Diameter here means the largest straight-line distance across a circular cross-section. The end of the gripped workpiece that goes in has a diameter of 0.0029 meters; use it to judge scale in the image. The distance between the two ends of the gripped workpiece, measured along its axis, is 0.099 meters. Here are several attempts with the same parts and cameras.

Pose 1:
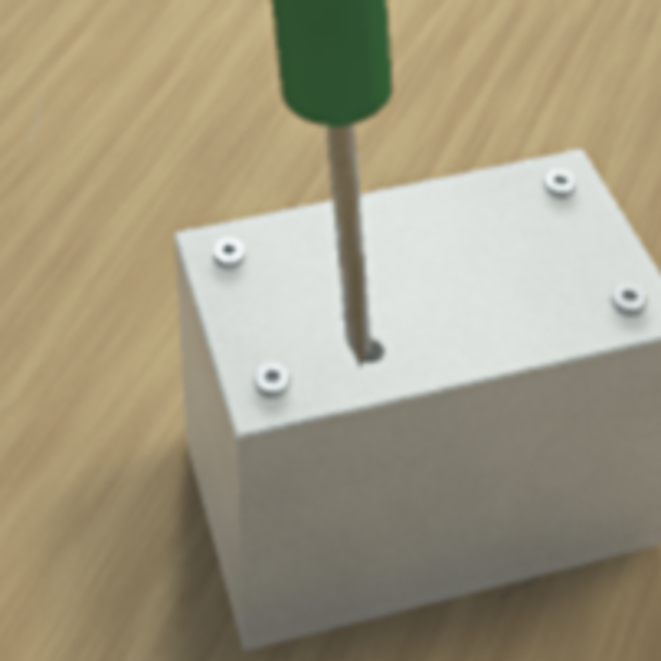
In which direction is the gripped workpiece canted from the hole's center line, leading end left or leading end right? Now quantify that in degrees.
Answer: 4° right

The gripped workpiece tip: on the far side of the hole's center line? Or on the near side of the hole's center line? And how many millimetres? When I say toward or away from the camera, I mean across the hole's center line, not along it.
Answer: 7 mm to the near side

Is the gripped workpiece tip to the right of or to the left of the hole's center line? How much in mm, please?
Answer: 1 mm left
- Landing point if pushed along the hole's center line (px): [360, 402]

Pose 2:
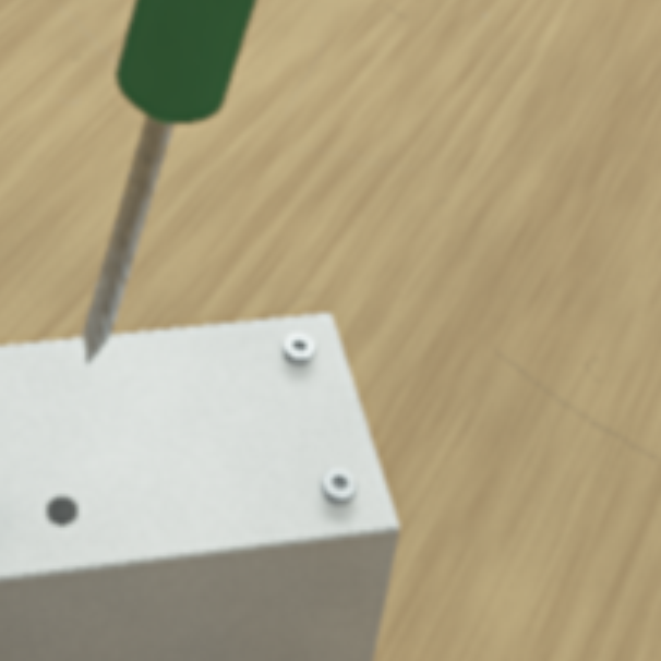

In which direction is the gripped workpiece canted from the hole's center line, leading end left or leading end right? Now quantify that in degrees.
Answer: 9° left

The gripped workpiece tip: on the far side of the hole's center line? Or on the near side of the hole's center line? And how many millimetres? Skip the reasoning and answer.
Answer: 4 mm to the far side

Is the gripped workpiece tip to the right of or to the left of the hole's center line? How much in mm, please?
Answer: 2 mm right
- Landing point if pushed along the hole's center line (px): [81, 474]

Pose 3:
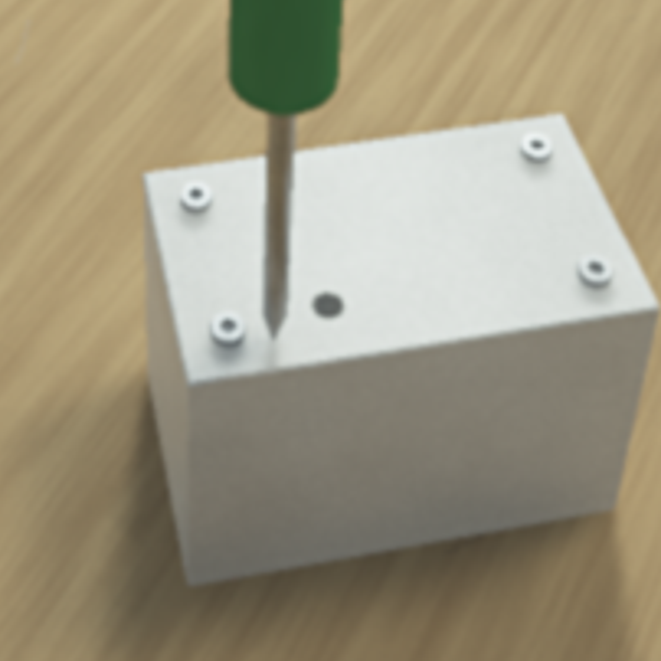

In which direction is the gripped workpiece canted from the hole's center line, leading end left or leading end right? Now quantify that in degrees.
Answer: 0°

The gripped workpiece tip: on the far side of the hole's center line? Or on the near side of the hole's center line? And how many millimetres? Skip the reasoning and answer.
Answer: 5 mm to the near side

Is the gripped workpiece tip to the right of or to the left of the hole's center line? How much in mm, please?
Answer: 6 mm left
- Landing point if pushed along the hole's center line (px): [273, 340]

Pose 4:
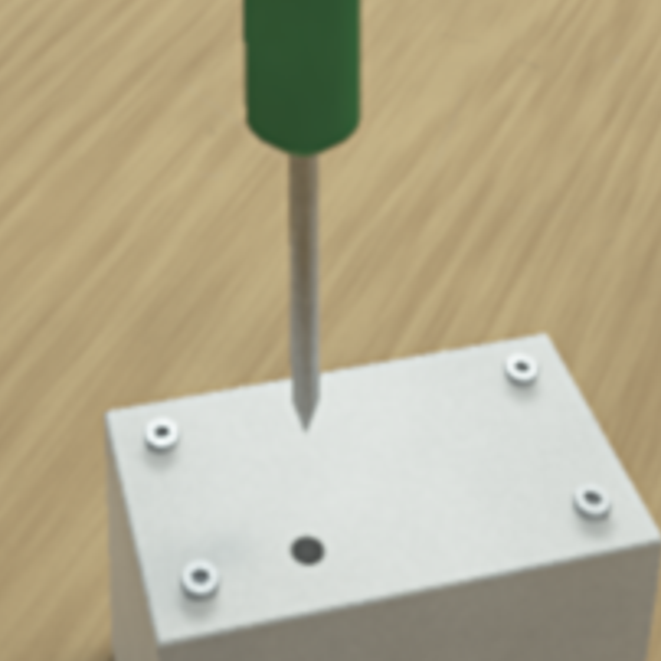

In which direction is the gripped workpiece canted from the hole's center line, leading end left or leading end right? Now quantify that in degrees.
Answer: 2° right

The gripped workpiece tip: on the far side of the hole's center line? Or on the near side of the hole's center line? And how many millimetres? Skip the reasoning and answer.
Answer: 5 mm to the far side

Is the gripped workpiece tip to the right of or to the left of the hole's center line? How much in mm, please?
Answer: 1 mm left
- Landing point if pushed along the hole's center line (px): [303, 513]

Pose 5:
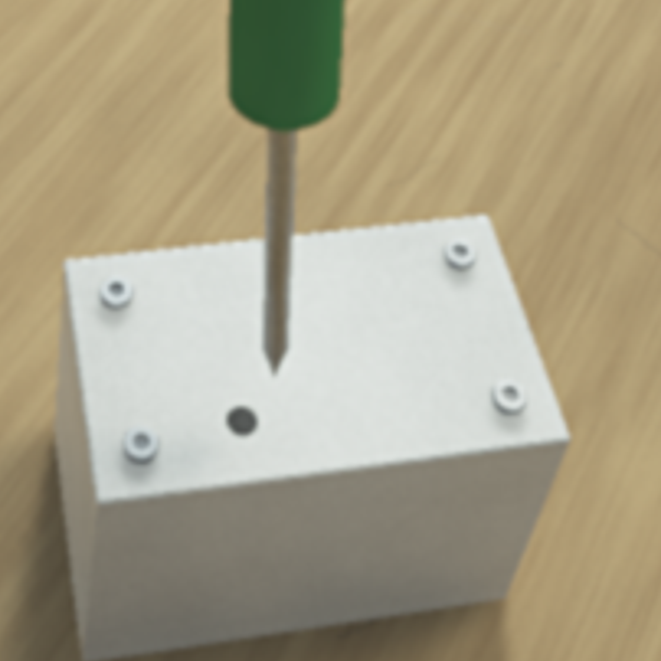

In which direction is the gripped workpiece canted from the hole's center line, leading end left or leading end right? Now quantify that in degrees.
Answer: 6° right

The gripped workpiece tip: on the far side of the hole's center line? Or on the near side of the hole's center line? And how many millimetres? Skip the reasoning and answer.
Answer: 1 mm to the near side

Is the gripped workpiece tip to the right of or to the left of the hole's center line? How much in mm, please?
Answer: 2 mm right
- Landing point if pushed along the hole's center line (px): [263, 431]

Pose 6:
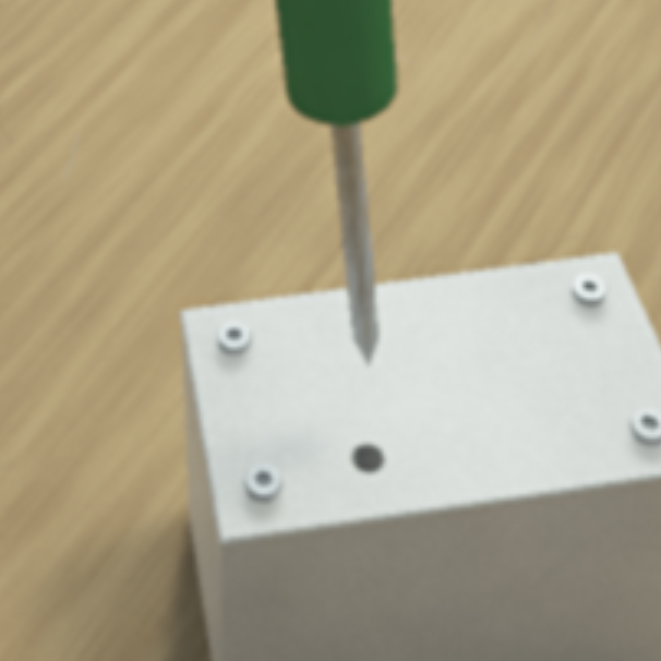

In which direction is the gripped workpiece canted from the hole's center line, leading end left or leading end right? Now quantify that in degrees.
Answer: 5° right

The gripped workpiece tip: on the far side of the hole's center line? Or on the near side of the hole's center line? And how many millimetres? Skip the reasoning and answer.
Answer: 5 mm to the far side

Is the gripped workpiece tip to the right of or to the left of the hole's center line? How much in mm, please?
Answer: 0 mm
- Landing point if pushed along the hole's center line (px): [366, 421]

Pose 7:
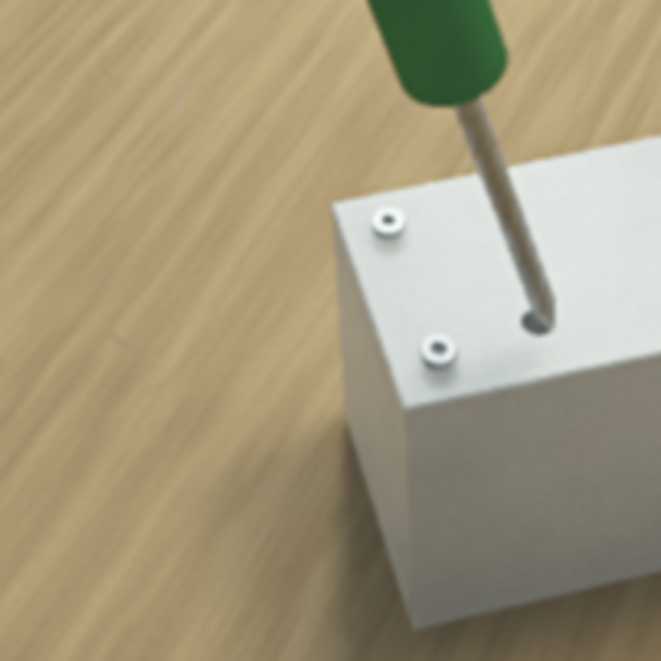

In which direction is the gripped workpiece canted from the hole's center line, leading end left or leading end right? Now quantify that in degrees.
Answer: 14° right

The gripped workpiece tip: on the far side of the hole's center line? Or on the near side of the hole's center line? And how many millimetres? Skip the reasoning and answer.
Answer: 3 mm to the near side

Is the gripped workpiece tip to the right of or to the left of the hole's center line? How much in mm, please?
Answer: 2 mm right
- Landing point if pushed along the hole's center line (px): [552, 347]

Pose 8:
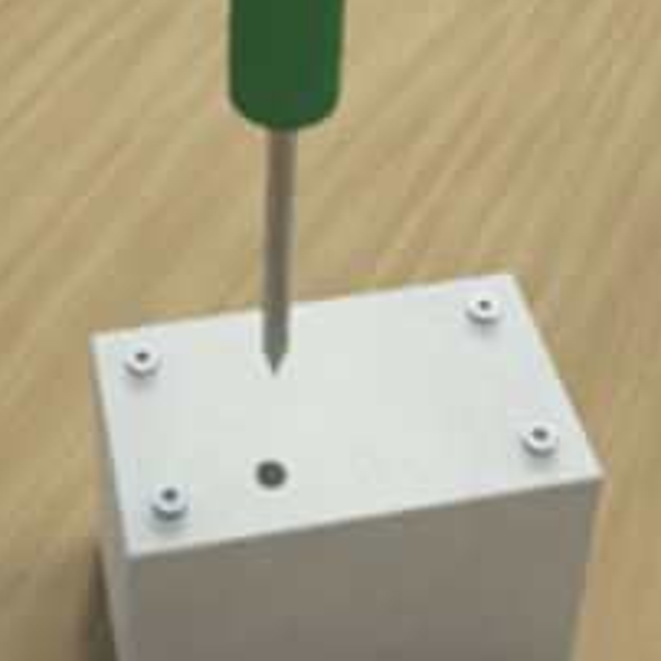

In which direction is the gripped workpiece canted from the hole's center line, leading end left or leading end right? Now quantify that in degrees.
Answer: 0°

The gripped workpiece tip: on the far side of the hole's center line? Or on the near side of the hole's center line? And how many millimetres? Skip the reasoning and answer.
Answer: 0 mm

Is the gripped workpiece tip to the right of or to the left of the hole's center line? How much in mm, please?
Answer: 0 mm
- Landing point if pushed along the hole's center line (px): [270, 474]
